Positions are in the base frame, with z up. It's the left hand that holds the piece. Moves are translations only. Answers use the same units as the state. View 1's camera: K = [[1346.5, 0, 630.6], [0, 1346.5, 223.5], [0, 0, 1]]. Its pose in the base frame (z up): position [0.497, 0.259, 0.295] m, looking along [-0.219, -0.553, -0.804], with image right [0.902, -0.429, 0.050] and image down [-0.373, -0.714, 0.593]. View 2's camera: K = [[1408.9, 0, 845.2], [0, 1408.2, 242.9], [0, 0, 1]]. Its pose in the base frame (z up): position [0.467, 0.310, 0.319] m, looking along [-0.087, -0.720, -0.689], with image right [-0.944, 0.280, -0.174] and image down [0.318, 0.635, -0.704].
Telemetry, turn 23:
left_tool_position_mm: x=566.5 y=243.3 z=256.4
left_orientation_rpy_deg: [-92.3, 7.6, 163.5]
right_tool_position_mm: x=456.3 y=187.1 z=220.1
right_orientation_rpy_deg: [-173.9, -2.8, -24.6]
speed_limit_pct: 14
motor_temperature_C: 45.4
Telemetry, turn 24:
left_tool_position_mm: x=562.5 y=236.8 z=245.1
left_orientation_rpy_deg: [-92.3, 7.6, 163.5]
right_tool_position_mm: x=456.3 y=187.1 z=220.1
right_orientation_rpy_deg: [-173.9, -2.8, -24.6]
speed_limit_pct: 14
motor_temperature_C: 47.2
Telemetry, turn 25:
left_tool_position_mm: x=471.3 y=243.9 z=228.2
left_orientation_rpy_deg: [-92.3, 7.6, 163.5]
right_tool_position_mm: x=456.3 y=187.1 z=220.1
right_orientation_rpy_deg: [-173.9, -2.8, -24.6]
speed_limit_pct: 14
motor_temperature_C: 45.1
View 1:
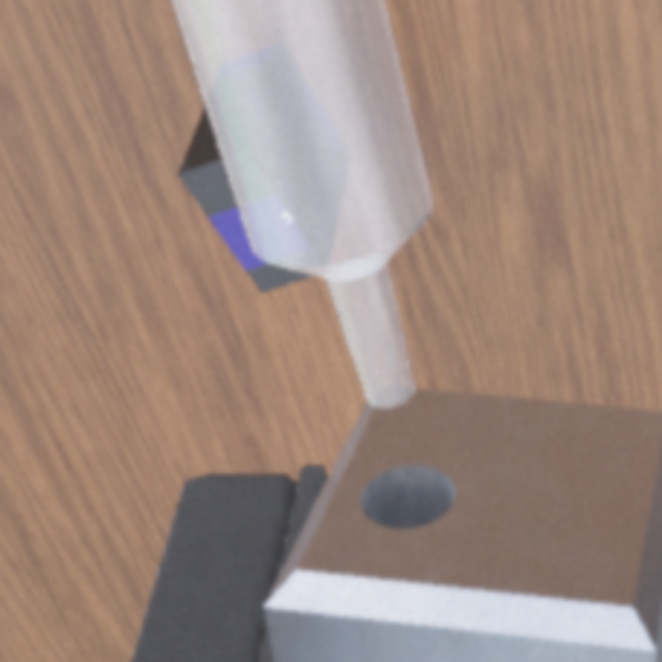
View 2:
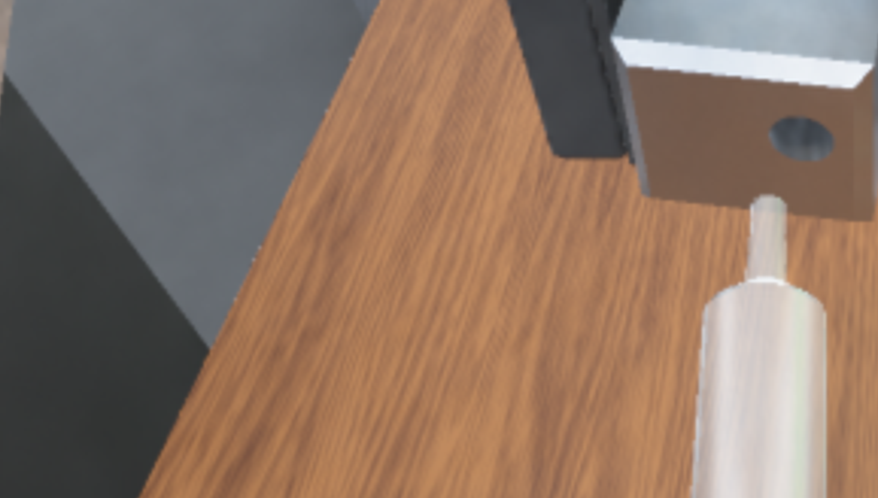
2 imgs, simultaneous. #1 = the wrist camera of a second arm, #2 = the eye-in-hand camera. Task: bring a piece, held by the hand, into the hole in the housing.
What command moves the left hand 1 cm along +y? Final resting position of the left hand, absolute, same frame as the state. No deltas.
x=471.3 y=253.9 z=228.2
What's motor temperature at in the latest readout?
45.1 C
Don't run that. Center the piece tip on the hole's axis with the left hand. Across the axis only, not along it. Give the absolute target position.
x=471.0 y=243.6 z=224.2
